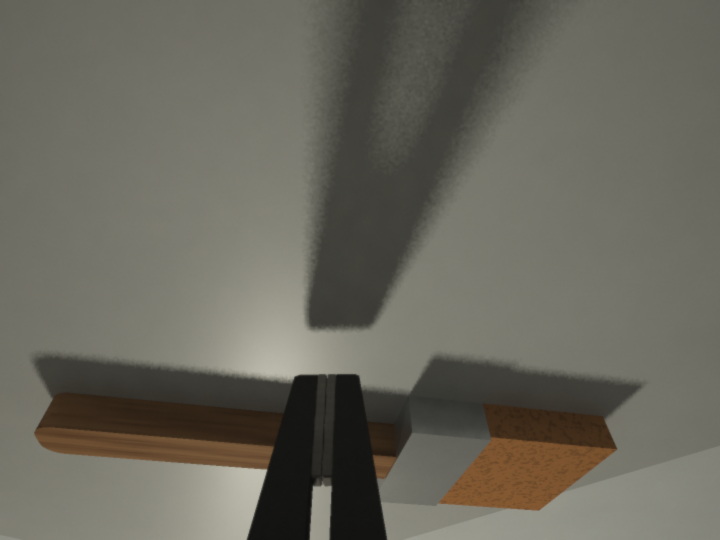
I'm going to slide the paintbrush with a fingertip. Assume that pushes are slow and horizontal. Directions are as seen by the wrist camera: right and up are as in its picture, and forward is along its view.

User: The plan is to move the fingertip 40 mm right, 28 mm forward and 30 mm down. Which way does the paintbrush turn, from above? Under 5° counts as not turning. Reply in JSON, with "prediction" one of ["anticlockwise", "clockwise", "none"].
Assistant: {"prediction": "clockwise"}

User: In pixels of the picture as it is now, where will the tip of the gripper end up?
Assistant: (448, 445)
